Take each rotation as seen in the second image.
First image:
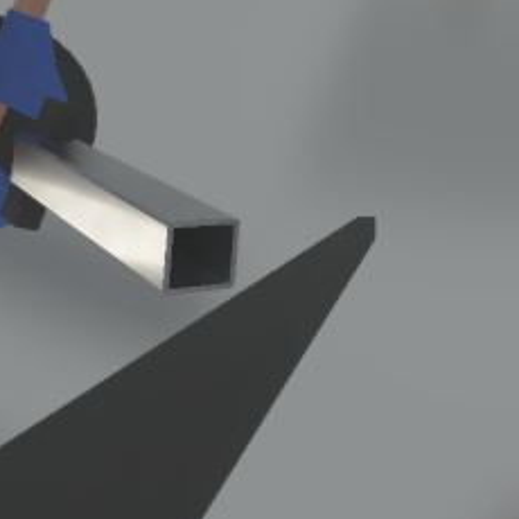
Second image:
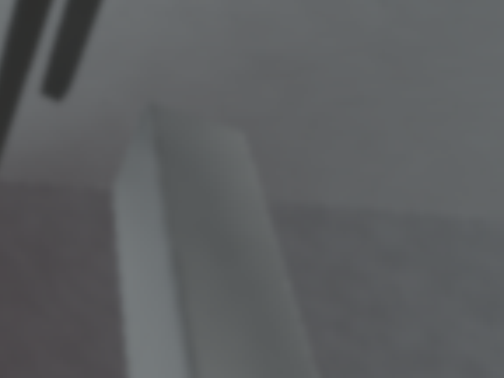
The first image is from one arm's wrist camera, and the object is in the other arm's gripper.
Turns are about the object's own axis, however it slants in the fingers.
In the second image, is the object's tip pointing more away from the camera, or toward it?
away
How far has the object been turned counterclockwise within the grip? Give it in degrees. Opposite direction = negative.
-16.1
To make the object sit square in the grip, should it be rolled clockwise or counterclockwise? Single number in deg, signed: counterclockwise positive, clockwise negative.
16.1
